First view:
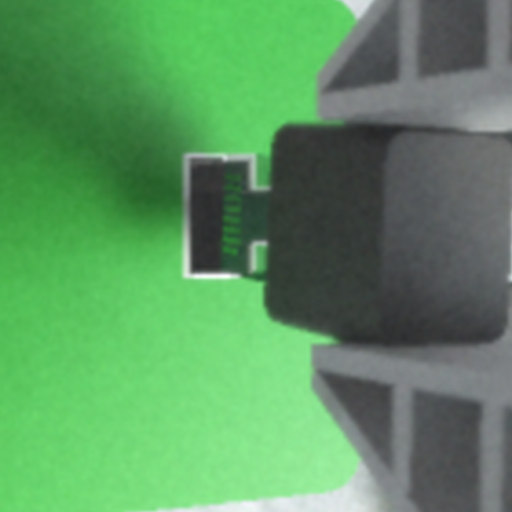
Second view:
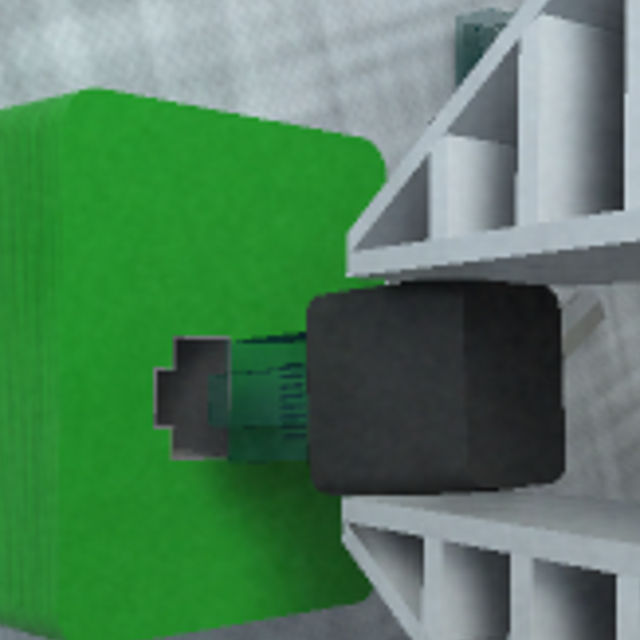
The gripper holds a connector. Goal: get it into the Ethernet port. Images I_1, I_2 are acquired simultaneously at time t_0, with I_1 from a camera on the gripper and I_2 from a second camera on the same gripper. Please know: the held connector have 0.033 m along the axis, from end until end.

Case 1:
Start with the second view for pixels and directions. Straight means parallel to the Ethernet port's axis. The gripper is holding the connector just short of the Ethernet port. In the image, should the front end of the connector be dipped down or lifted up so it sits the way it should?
up
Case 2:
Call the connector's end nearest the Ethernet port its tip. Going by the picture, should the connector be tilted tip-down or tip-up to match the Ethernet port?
tip-up
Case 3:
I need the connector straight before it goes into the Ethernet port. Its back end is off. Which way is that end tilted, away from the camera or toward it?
Toward the camera.
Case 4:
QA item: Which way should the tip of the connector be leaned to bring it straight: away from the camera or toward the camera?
The tip should be leaned 2° toward the camera.
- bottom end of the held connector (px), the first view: (252, 213)
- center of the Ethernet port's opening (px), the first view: (219, 216)
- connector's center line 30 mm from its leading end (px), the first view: (426, 237)
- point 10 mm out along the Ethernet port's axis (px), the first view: (262, 214)
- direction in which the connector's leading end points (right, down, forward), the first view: [-0.50, -0.07, 0.86]
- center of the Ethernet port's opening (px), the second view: (201, 397)
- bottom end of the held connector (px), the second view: (252, 402)
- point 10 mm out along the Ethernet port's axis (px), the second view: (266, 400)
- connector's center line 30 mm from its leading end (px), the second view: (486, 385)
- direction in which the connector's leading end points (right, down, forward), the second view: [-0.69, 0.06, 0.72]
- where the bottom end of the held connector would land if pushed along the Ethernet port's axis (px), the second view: (201, 399)
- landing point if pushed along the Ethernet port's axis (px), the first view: (219, 214)
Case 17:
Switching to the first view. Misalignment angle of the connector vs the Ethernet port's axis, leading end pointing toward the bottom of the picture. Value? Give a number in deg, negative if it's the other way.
-5
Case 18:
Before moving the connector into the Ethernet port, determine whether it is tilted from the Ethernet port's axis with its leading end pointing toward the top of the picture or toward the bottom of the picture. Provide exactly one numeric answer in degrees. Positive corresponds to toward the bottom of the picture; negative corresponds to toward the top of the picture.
-5
